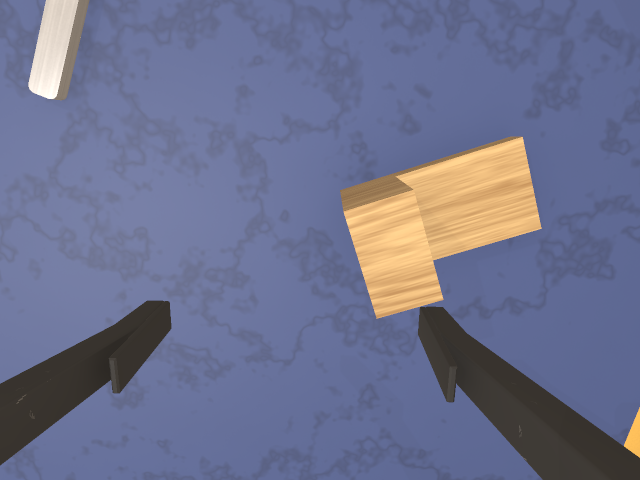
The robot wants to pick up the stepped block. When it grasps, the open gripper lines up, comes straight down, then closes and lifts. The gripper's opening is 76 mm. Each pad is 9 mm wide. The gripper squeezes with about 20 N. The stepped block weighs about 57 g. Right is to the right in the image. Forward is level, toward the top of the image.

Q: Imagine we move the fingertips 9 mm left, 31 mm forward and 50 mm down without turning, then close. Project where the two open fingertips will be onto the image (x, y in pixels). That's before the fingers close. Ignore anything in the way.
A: [186, 192] and [375, 195]

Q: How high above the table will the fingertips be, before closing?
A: 38 mm

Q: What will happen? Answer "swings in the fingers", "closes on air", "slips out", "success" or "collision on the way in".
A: collision on the way in
